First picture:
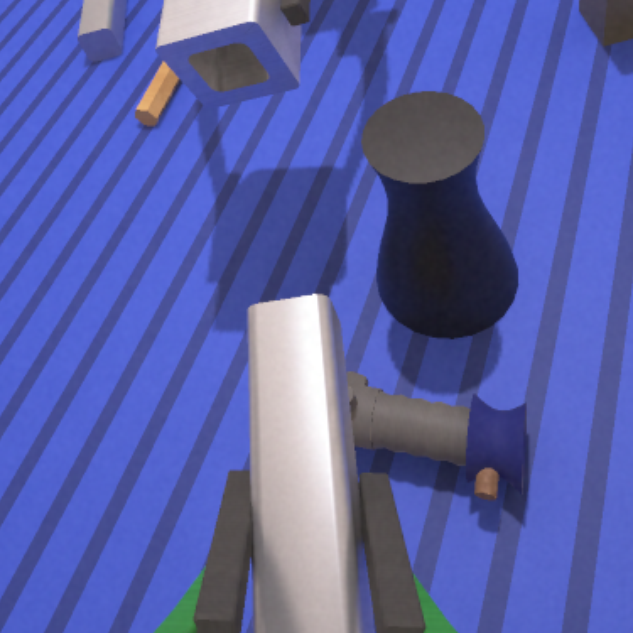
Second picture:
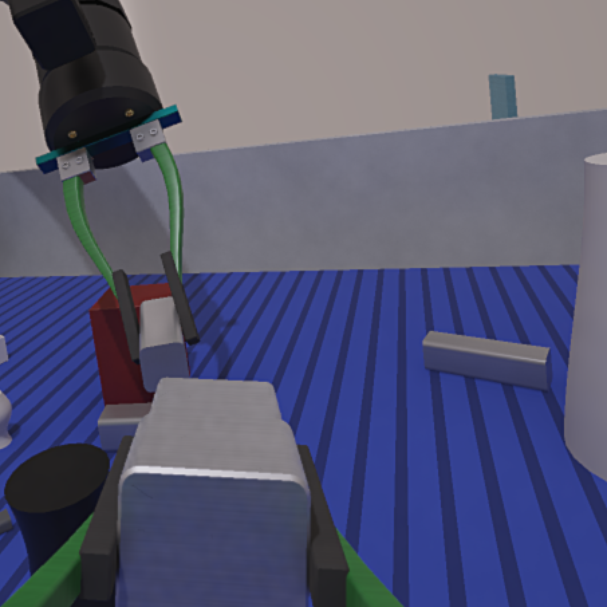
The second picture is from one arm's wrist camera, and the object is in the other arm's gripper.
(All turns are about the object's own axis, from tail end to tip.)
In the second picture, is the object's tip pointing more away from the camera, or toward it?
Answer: toward
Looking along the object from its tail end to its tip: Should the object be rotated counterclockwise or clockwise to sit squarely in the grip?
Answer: clockwise
